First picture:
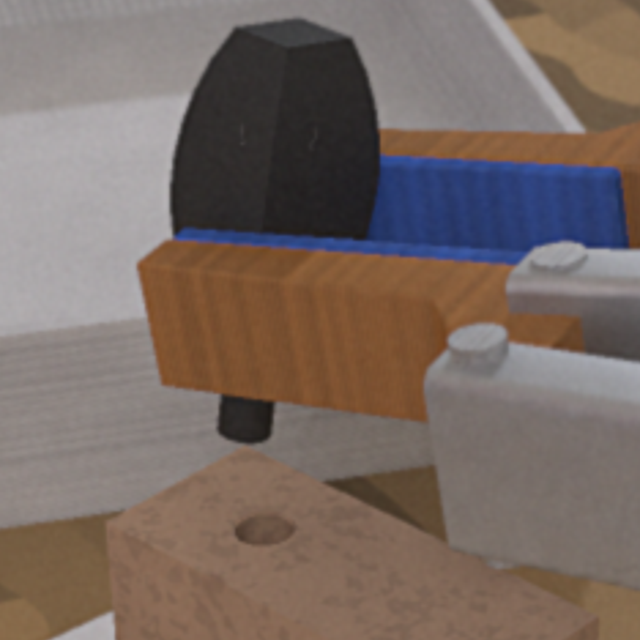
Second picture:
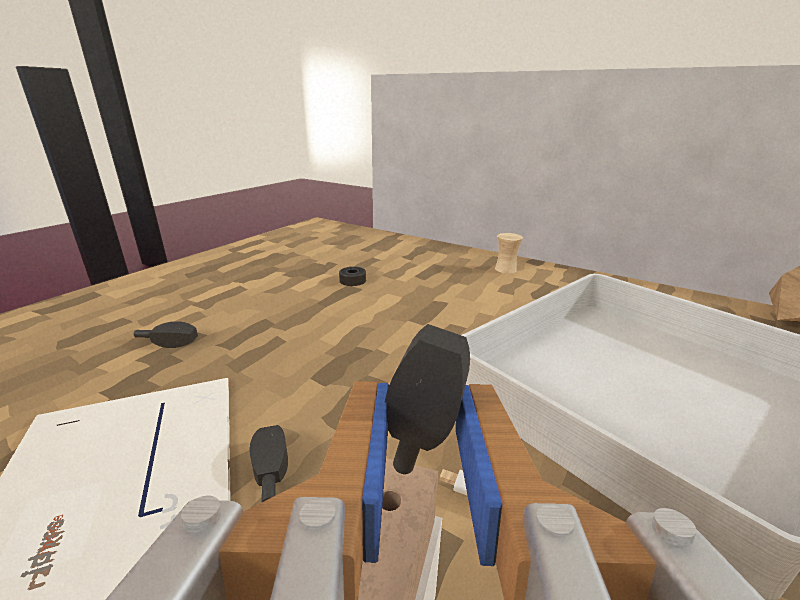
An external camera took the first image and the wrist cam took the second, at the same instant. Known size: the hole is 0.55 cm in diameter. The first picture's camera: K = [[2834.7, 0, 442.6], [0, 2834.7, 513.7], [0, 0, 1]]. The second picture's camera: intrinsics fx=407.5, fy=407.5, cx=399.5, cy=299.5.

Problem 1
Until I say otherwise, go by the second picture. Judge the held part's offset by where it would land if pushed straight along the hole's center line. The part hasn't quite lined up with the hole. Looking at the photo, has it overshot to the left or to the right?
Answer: It has overshot to the right.
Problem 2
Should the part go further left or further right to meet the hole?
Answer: left
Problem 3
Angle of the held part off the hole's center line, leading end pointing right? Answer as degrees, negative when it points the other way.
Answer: -11
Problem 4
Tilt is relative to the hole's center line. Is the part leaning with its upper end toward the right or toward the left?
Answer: Its upper end is leaning toward the right.
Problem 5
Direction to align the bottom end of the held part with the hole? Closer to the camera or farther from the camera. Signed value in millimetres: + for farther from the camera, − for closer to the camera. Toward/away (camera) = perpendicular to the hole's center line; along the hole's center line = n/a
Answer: -3
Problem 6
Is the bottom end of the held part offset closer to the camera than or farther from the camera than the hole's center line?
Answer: farther
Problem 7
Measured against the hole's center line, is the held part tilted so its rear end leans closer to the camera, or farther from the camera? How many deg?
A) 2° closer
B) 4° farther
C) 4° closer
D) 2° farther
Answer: C
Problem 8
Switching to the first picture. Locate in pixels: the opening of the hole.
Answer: (263, 528)
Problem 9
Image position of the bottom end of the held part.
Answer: (243, 433)
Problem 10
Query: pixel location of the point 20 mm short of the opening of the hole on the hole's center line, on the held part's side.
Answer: (254, 340)
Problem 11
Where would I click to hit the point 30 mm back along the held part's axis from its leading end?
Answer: (282, 125)
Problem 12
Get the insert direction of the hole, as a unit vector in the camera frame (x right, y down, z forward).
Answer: [0.01, 0.84, 0.54]
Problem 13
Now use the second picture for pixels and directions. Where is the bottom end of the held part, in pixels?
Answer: (403, 465)
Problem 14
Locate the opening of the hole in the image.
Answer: (389, 499)
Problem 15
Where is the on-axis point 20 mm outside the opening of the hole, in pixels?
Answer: (390, 437)
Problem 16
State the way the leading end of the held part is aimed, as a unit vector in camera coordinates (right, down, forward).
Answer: [-0.20, 0.84, 0.50]
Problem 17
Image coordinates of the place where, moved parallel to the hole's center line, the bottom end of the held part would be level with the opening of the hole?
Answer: (402, 487)
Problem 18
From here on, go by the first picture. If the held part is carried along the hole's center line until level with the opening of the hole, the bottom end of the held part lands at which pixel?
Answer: (247, 503)
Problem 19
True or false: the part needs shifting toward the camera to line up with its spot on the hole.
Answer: True
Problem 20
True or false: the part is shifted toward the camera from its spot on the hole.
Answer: False
